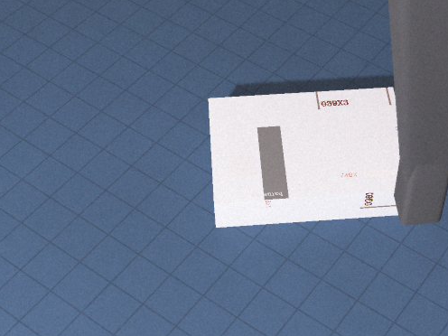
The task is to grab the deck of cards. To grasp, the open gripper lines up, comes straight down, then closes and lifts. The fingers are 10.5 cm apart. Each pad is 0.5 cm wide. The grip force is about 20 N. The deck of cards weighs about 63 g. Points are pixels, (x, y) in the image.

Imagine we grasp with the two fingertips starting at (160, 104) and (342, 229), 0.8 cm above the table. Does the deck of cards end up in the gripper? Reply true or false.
false
